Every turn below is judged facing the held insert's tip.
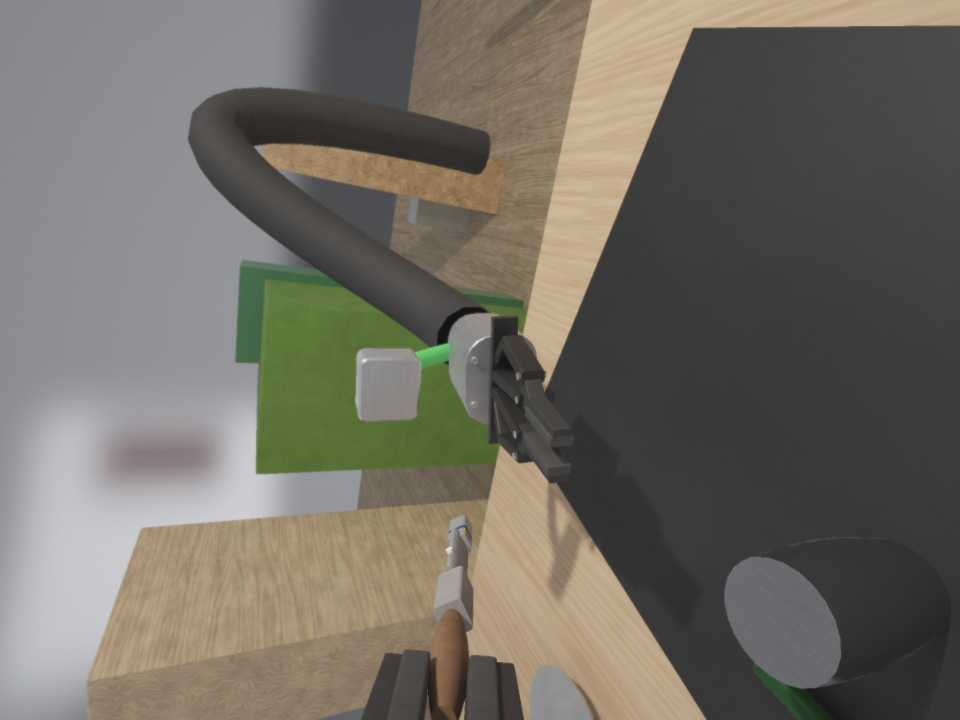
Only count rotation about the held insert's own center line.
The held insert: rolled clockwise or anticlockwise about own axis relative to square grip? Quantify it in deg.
29° clockwise
